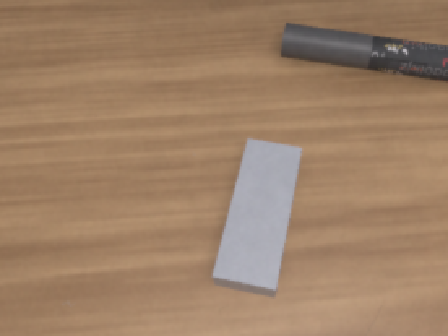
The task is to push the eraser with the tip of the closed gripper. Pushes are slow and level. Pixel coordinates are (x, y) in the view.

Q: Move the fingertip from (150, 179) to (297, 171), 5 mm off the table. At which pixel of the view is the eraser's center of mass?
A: (260, 213)

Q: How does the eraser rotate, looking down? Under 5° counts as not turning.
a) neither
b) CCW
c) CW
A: c
